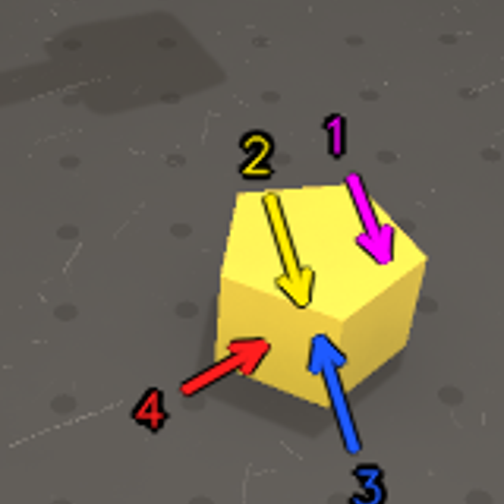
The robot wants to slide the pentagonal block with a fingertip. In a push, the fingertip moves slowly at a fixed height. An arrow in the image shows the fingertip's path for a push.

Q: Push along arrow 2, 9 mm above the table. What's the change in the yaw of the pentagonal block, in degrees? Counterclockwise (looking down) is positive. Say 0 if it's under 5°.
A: 0
